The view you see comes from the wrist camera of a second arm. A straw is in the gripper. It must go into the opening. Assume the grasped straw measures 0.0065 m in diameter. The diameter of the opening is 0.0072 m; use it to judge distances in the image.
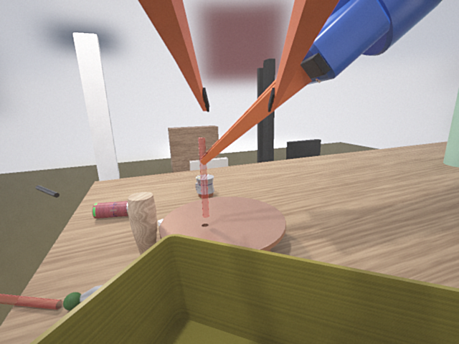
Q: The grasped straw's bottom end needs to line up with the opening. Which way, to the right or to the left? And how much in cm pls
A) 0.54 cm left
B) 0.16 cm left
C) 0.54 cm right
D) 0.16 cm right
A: B
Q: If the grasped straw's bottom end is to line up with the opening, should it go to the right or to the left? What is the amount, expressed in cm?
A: Left, 0.16 cm
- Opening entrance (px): [205, 225]
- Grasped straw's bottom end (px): [206, 216]
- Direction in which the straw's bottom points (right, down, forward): [0.02, 0.98, 0.21]
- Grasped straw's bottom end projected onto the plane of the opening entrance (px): [206, 226]
